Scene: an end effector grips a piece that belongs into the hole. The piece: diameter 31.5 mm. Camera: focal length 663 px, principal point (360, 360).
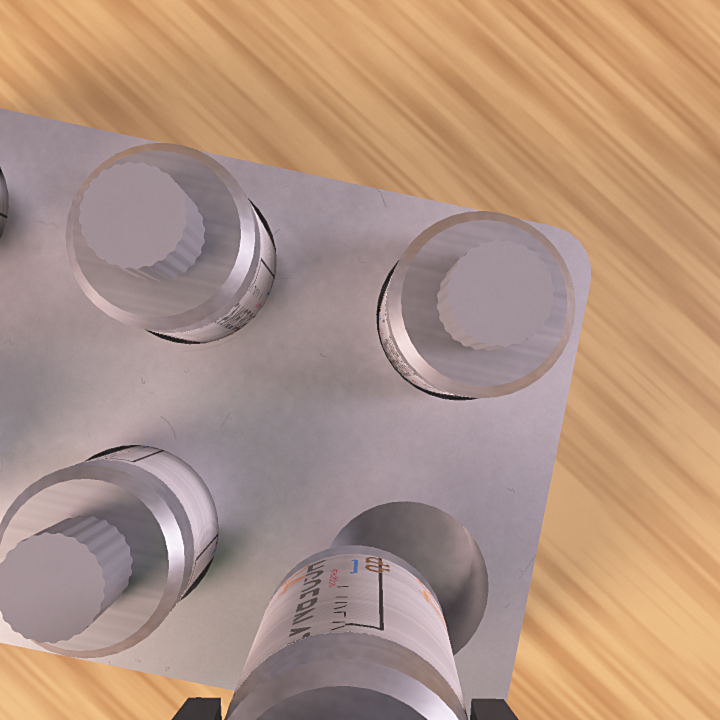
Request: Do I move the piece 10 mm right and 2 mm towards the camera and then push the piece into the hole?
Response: Not yet. Tilt the piece's rear end 3° right and 4° towards the camera, pivoting on its leading end. Then make that move, and push it straight in.
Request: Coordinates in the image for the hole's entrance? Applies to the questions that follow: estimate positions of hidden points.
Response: (404, 586)
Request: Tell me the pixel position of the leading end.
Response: (354, 629)
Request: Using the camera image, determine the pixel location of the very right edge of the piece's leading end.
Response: (432, 620)
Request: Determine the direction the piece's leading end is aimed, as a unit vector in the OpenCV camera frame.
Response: [0.02, -0.05, 1.00]
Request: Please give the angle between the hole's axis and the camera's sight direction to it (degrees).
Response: 18
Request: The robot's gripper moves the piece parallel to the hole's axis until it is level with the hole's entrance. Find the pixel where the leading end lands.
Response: (354, 601)
